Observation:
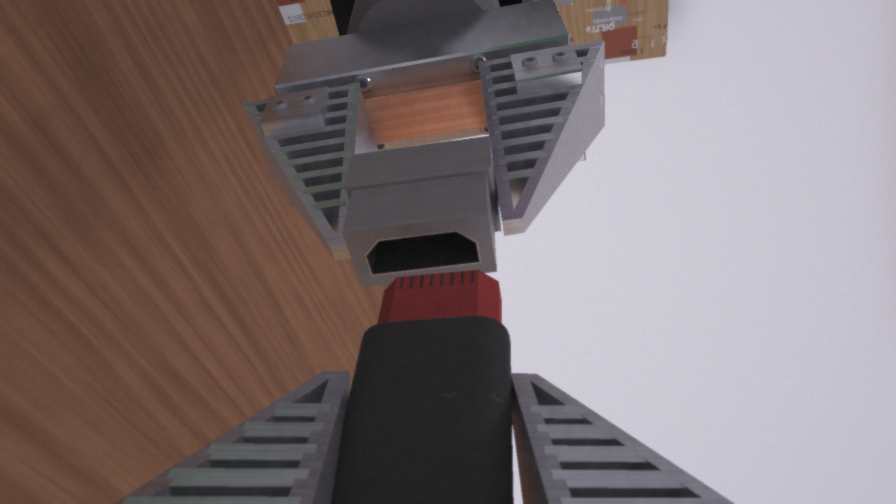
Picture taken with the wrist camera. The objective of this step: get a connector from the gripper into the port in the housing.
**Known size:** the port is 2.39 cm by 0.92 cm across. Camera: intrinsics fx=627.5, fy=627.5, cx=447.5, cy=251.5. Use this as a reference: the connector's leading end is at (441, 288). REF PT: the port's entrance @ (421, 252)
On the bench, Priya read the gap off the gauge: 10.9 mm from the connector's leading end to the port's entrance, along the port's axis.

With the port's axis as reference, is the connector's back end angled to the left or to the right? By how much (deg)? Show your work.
Tip at (441, 288)
30 mm back along its center line: (428, 412)
If it were straight, that would be at (436, 413)
The difference has a component of 8.2 px to the left
At about 6.06 px/mm, that's 8.2 / 6.06 = 1.4 mm
Its back end leans asin(1.4 / 30) = 3° that way, so its tip points to the right
=> left, 3°
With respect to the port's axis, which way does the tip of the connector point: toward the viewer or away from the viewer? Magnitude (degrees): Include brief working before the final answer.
Tip at (441, 288)
30 mm back along its center line: (428, 412)
If it were straight, that would be at (436, 413)
The difference has a component of 0.9 px toward the viewer
At about 3.62 px/mm, that's 0.9 / 3.62 = 0.2 mm
Its back end leans asin(0.2 / 30) = 0° that way
=> 0°
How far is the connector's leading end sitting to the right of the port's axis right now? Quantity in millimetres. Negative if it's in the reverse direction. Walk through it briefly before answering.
Tip at (441, 288), port at (421, 252)
Gap along the axis ≈ 10.9 mm
Pushed straight in, it lands at (442, 253)
Its miss has a component of 21.3 px to the right
Scale that way ≈ 4.66 px/mm
Offset = 21.3 / 4.66 = 4.6 mm
=> 4.6
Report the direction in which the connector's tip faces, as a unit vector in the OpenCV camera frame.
[0.06, -0.64, 0.77]
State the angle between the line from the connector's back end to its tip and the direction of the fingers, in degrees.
16°
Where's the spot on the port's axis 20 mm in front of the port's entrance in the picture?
(416, 320)
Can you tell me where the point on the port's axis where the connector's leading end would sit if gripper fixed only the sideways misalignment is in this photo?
(418, 287)
